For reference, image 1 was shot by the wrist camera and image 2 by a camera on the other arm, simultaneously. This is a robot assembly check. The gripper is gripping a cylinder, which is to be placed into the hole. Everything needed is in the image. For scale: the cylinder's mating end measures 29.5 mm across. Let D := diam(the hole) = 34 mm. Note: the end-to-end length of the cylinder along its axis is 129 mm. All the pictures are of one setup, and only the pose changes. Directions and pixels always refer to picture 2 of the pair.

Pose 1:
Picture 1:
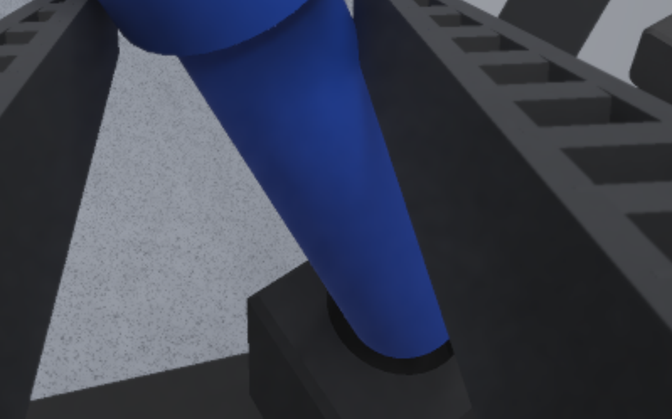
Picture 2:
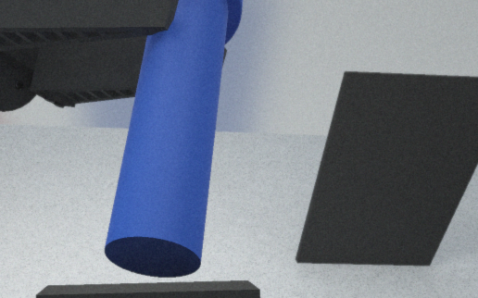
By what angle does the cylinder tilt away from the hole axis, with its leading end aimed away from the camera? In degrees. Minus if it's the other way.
-19
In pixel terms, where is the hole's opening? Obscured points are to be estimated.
(160, 284)

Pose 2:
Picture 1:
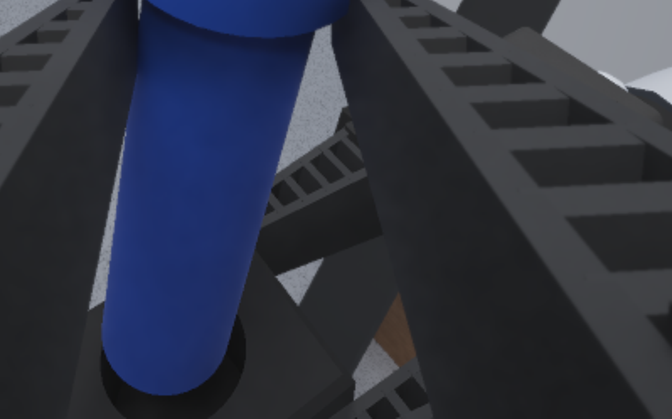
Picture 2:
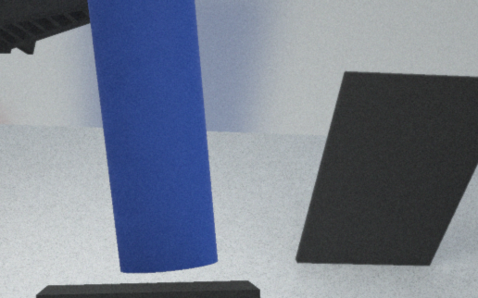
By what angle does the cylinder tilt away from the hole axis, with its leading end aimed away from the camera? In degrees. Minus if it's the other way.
10
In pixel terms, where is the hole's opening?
(160, 284)

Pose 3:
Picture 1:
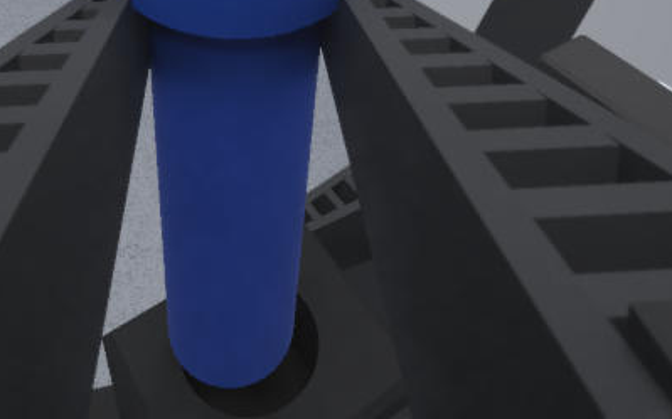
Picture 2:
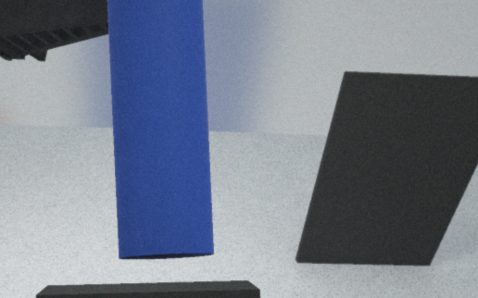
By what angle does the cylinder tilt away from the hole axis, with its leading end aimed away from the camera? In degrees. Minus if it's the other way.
2
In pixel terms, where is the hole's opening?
(160, 284)

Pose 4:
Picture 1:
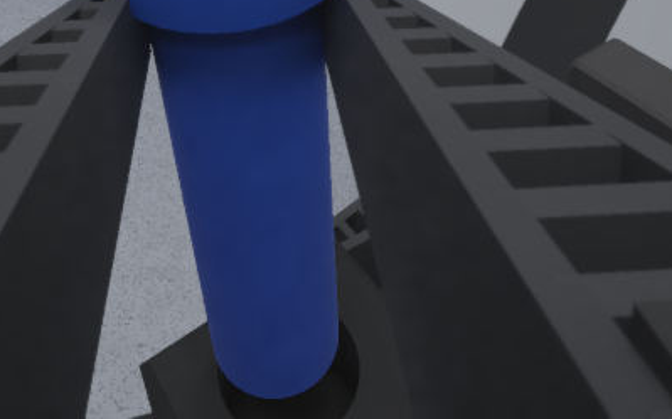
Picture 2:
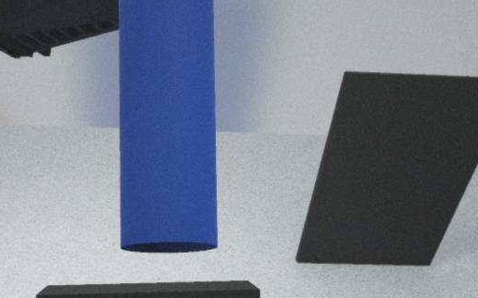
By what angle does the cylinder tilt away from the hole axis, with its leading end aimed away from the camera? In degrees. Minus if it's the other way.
-1
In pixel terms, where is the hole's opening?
(160, 284)

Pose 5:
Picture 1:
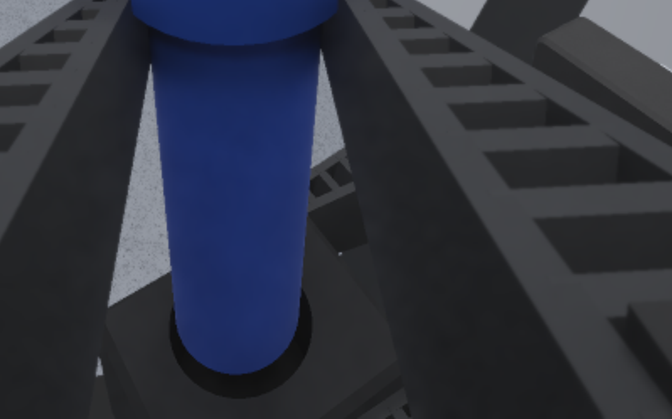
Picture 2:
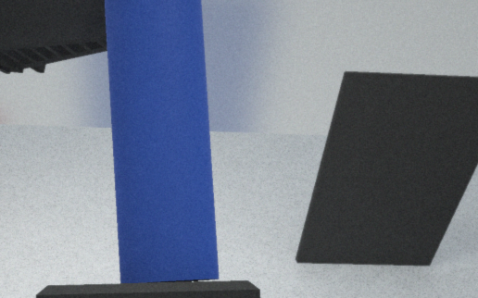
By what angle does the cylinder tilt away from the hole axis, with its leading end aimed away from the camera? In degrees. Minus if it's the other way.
0
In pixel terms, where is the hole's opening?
(160, 284)
